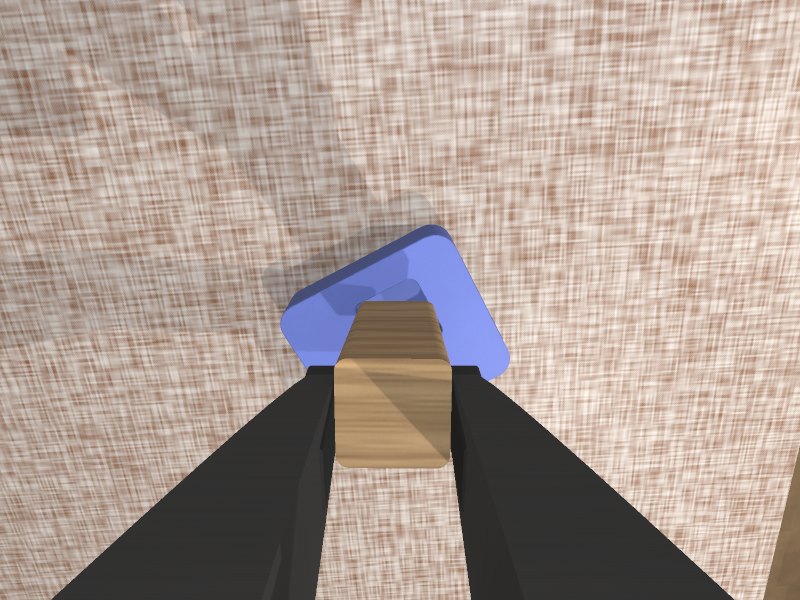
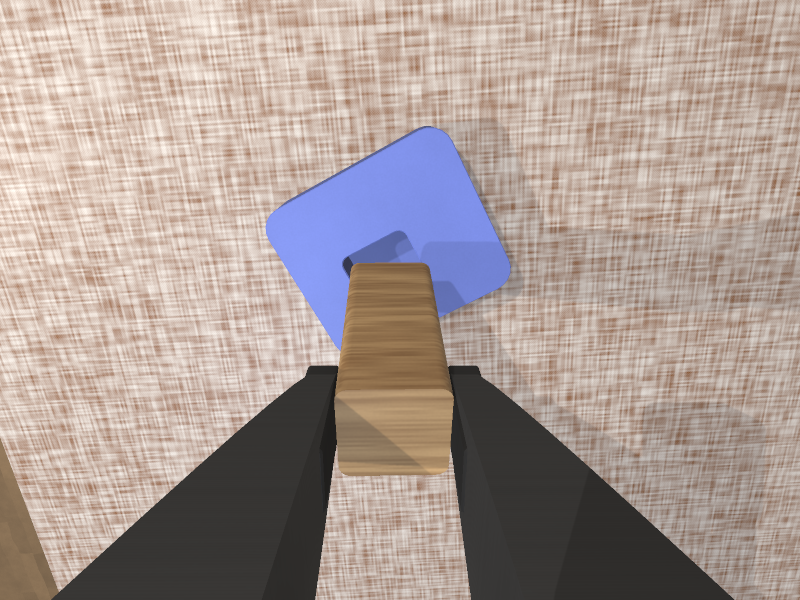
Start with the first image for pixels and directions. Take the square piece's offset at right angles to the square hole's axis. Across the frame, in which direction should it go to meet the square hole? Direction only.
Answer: right

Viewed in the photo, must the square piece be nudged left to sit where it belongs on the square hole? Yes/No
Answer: No

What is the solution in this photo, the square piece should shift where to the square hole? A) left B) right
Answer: B

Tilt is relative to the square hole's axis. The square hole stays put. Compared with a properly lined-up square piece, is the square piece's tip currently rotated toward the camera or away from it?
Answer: The tip is rotated 9.0° away from the camera.

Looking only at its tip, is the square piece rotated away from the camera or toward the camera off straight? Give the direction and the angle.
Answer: Away from the camera, 9.0°

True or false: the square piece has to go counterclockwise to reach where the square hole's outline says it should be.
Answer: True.

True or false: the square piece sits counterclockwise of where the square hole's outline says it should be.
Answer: False.

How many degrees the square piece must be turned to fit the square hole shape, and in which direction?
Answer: 28.3° counterclockwise

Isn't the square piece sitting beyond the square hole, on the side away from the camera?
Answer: No
